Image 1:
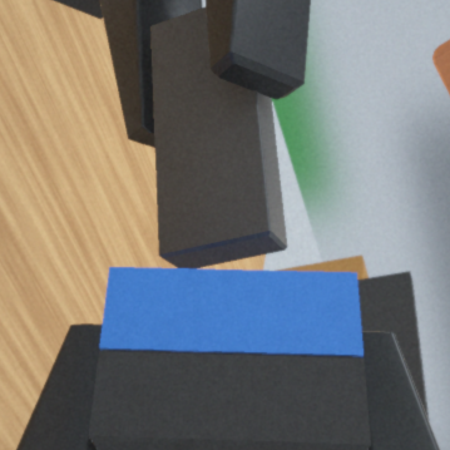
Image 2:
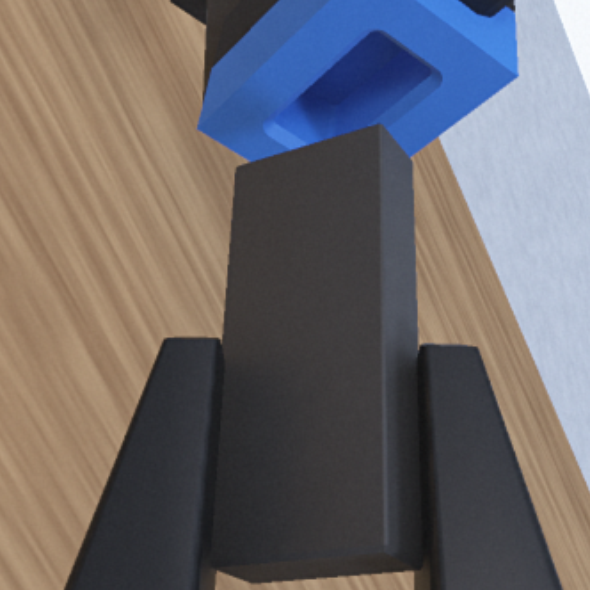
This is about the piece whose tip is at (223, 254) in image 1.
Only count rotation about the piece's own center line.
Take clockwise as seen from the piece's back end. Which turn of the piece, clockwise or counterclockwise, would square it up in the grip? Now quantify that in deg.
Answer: Clockwise, 29 deg
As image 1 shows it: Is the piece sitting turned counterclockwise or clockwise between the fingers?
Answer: Clockwise
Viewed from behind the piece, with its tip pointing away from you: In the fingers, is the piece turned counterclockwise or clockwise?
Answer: Counterclockwise
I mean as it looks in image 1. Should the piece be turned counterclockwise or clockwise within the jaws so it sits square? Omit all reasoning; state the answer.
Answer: Counterclockwise
